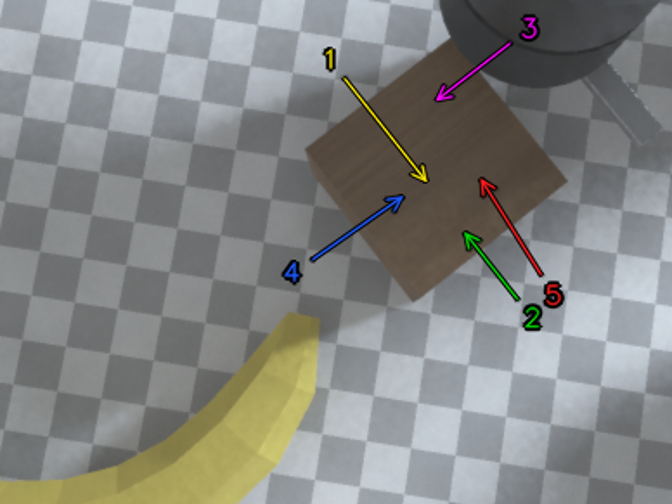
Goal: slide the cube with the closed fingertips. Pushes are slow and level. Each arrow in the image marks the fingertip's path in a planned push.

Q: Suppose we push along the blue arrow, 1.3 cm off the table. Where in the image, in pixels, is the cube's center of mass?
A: (431, 176)

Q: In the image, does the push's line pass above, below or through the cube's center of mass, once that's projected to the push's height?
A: Through it

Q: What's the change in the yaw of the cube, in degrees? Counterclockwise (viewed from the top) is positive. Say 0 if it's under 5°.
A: 0
